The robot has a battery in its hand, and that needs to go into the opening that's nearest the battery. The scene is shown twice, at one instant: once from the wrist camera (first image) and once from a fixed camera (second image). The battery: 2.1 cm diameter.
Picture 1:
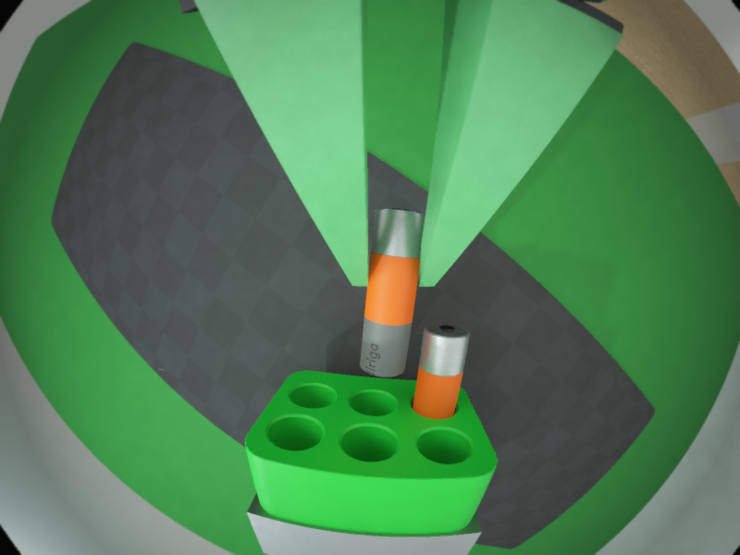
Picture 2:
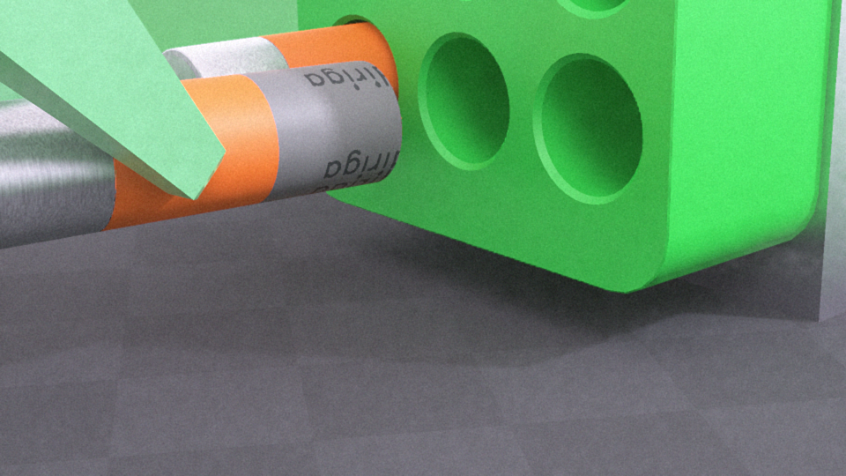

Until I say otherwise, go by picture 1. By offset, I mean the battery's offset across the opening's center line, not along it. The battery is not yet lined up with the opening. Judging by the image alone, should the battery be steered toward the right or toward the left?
Toward the left
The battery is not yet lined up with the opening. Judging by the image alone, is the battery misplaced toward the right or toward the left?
Toward the right
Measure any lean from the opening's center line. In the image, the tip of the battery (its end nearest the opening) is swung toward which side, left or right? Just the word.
left
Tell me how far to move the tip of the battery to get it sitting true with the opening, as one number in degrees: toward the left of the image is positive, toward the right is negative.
-2°
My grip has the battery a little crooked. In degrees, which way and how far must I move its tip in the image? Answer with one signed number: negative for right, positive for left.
-2°
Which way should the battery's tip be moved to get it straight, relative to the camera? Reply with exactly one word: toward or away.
toward
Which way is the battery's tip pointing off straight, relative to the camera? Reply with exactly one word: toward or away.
away
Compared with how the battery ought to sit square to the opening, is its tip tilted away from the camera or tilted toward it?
Away from the camera
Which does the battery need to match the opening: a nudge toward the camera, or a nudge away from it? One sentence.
It needs a nudge toward the camera.
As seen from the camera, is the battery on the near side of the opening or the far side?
far
